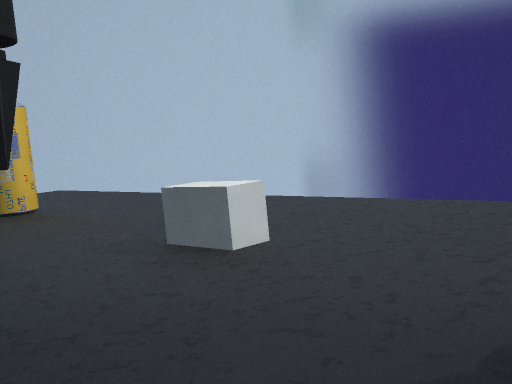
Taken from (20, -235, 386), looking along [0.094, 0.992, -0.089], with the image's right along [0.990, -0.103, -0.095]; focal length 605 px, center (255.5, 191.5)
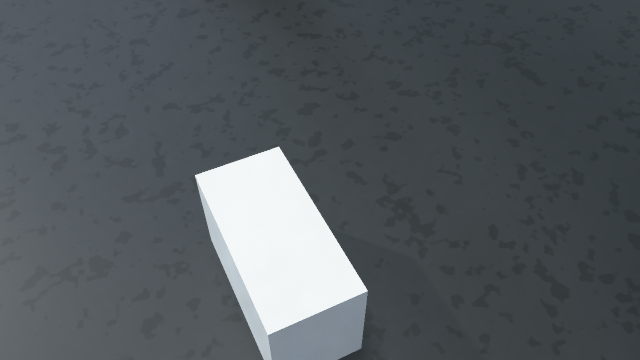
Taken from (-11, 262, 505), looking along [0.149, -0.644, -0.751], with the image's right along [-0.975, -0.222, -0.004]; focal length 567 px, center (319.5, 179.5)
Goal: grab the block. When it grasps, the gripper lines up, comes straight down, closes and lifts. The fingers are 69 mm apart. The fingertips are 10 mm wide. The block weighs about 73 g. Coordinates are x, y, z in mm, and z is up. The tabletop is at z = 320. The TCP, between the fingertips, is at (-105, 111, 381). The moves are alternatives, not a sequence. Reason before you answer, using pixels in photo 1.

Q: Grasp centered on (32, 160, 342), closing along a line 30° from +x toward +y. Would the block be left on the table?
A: Open fingertips: (172, 216) and (261, 201)
Their height above the table: 22 mm
Way in: clear.
The fingers overlap it by 17 mm from their tips.
Width at the pads: 32 mm
Once gripped, the pads press on it about 10° from head-on.
Weight: about 73 g
Center of mass: (213, 213), 2 mm horizontally from the middle of where it's gripped
The pads can hold that.
Answer: No.

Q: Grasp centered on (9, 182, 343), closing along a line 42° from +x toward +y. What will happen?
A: Open fingertips: (144, 214) and (219, 199)
Their height above the table: 23 mm
Way in: clear.
The fingers overlap it by 15 mm from their tips.
Width at the pads: 31 mm
Once gripped, the pads press on it head-on.
Weight: about 73 g
Center of mass: (213, 213), 31 mm horizontally from the middle of where it's gripped
The pads can hold that.
Answer: It's held firmly, and lifts cleanly.
